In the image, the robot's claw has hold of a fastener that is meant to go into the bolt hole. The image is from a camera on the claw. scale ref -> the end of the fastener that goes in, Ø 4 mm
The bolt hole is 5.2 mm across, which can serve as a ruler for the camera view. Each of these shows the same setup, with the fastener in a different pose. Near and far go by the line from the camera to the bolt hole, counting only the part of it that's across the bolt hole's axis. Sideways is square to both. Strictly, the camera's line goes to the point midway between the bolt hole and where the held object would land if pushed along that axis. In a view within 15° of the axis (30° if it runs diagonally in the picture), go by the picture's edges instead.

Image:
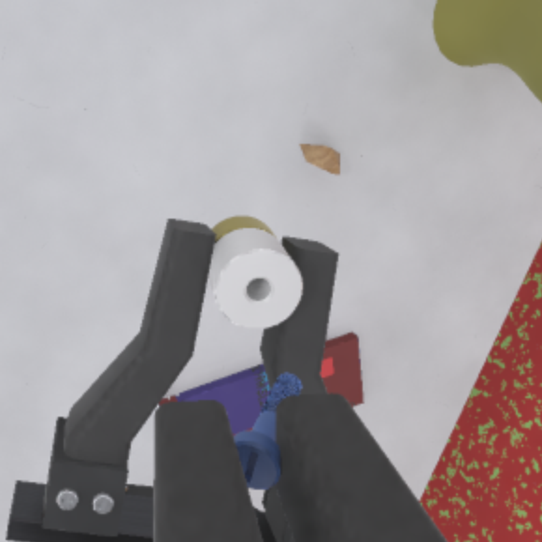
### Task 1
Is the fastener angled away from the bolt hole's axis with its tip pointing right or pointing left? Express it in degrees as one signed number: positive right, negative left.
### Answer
25.6
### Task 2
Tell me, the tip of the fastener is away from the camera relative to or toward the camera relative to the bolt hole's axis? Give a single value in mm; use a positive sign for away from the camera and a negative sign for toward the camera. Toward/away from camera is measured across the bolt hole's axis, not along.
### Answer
-3

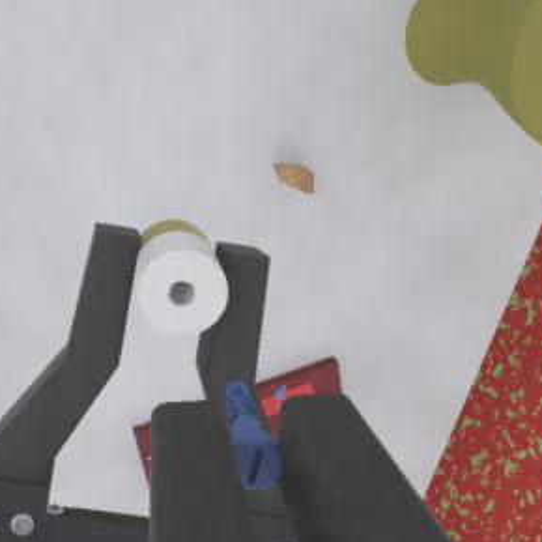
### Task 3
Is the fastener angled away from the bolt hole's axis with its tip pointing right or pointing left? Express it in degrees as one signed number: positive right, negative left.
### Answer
3.0
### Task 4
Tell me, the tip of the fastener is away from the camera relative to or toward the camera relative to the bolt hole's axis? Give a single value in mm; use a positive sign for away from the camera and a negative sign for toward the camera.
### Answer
6
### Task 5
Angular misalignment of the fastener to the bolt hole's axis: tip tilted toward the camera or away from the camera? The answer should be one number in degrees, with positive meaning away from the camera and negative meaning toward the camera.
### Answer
3.2

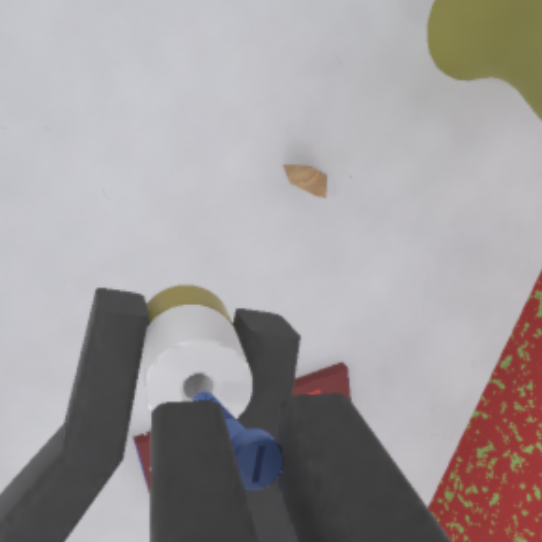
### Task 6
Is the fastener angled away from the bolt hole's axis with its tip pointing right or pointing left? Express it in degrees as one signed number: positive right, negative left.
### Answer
-13.9
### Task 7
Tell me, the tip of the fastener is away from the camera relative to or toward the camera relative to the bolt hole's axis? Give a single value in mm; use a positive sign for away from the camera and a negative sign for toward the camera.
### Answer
-1
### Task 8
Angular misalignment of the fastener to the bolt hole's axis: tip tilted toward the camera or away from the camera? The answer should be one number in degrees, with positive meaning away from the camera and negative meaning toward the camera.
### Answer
6.7

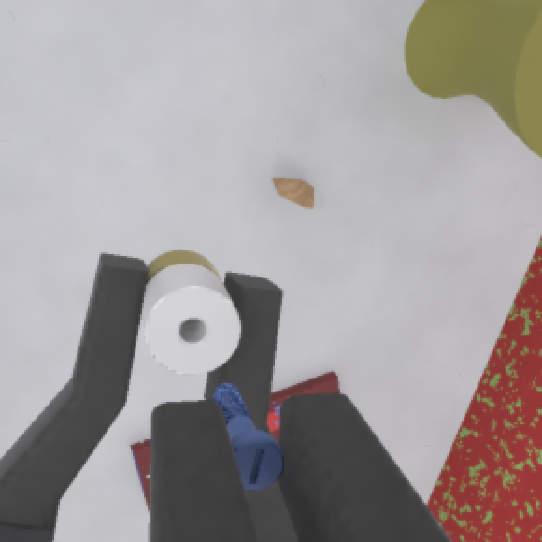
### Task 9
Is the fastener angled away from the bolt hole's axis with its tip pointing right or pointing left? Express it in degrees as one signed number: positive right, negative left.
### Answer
-1.5
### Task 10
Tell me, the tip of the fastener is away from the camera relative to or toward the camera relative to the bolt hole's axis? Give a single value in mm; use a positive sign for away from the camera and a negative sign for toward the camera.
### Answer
1
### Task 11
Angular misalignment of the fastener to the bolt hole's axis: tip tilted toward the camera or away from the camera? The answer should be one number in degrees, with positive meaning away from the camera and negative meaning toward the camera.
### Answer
2.7

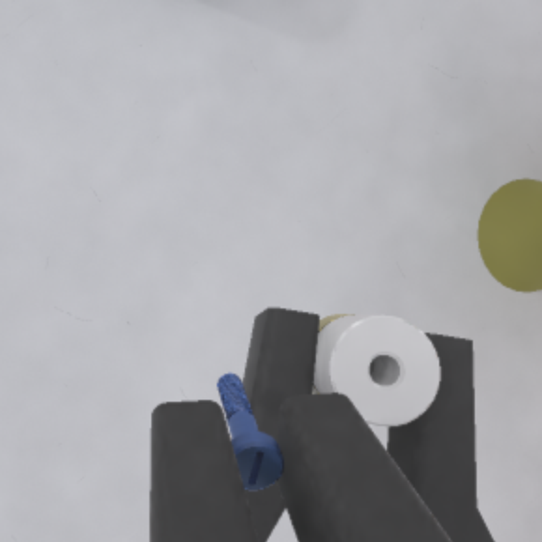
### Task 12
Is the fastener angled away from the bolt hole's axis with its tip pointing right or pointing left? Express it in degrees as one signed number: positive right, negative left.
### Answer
-1.6
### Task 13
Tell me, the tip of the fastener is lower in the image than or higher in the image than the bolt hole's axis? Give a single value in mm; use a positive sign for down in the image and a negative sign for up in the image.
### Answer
2
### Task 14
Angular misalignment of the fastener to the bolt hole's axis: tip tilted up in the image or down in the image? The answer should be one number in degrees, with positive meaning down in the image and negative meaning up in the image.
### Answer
-24.8

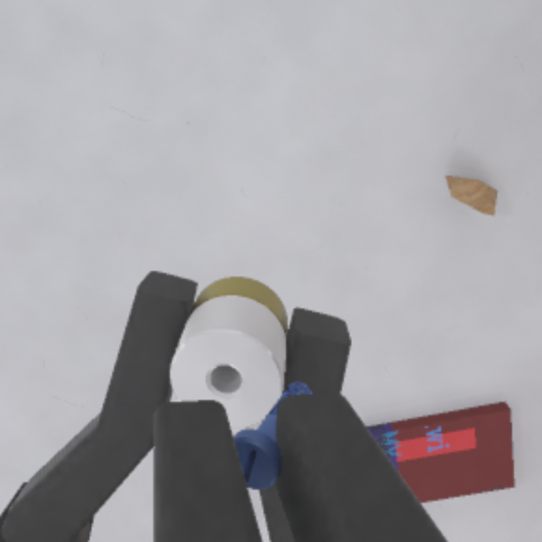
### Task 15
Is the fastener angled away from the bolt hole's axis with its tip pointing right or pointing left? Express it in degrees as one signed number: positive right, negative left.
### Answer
17.0
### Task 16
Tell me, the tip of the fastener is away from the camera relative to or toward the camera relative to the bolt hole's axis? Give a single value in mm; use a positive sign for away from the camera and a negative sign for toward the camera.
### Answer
-1

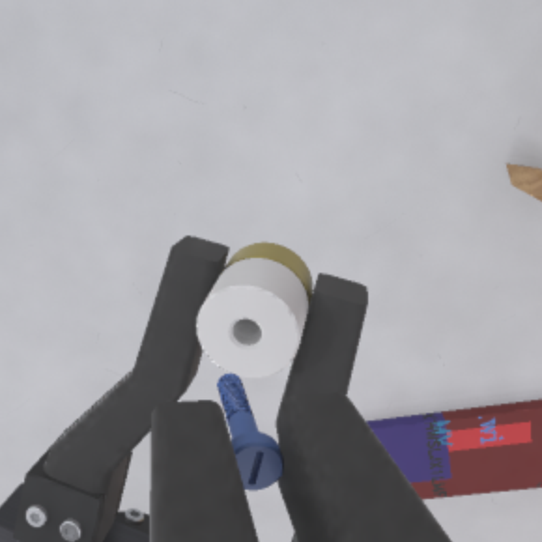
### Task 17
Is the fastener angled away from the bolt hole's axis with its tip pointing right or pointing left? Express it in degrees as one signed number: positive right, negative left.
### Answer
-20.1
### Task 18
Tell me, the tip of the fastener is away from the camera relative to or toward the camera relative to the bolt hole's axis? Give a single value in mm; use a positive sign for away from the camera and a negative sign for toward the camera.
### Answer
1
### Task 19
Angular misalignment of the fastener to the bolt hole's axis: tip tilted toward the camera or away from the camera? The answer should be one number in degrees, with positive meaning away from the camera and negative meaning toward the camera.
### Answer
6.9

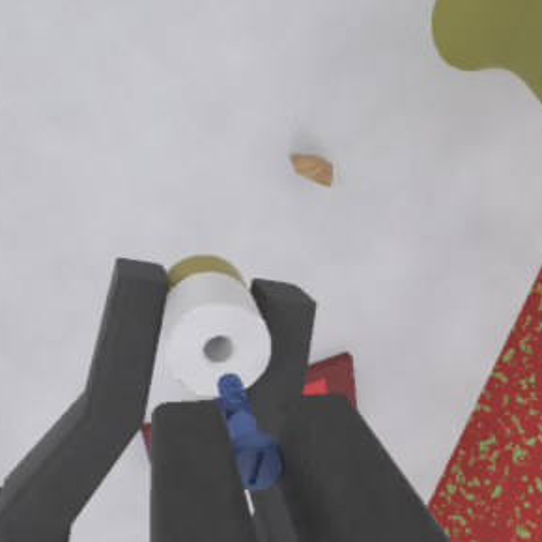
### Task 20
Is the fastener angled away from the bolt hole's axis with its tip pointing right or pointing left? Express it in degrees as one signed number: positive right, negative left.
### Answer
0.0
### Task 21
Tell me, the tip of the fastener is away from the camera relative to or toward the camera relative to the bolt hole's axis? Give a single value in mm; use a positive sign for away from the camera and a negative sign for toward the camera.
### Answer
0
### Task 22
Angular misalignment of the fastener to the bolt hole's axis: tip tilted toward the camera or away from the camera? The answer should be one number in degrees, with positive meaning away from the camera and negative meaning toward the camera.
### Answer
0.0
